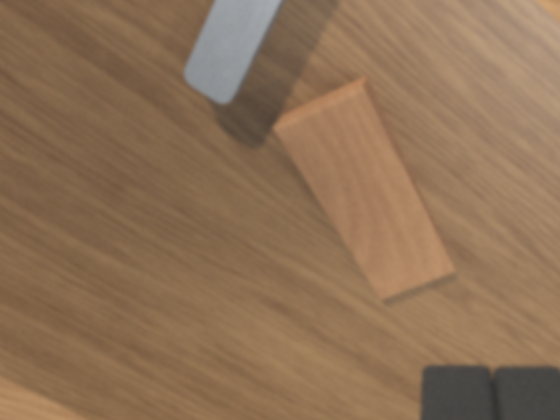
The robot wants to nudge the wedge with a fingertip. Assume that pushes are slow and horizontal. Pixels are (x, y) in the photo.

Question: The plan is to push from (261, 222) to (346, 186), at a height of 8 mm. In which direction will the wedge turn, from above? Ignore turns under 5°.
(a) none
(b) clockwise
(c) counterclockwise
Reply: a
